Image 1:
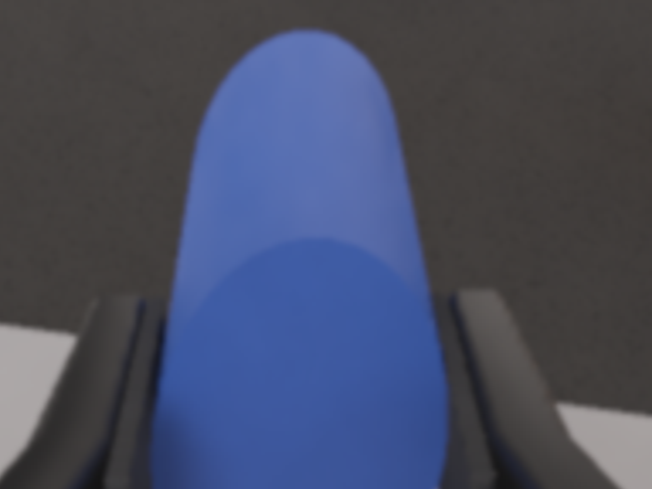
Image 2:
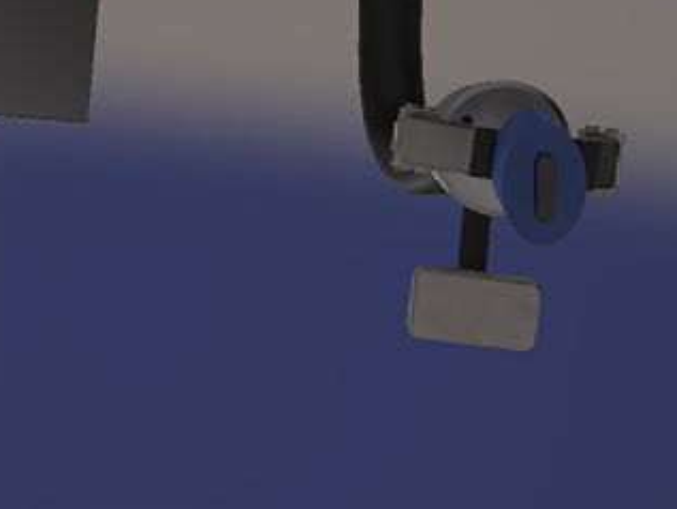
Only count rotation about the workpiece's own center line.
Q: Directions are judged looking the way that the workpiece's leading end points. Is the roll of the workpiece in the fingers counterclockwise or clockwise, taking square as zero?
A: Clockwise
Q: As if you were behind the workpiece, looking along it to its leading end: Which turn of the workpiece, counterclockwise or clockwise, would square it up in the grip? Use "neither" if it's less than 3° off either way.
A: Counterclockwise
